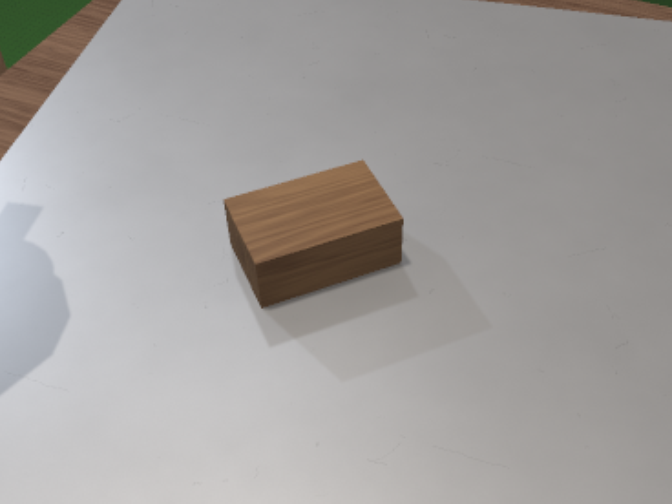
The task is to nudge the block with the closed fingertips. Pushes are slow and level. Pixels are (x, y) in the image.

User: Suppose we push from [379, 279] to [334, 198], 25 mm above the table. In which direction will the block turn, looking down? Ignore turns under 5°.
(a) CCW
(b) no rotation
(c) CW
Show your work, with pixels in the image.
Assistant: In the image, it goes mostly up.
The center of mass is at [313, 231]. Projected to the push's height, it's at [312, 215].
The push's line passes right of the center of mass.
Pushing up, right of the center of mass, turns it counterclockwise.
Answer: a
